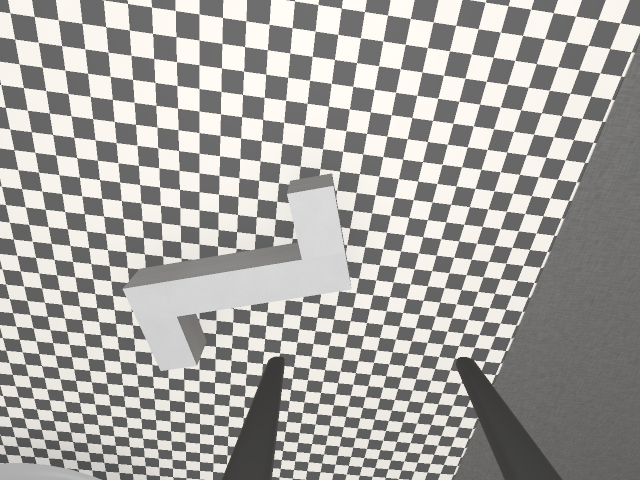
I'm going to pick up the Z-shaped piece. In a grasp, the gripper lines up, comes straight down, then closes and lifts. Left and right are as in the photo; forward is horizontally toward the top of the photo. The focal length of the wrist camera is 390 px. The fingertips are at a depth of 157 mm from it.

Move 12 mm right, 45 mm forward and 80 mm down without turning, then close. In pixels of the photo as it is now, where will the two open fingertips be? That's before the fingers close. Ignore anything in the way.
[315, 191] and [443, 192]

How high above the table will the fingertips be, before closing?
7 mm

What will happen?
A finger hits the Z-shaped piece on the way in.
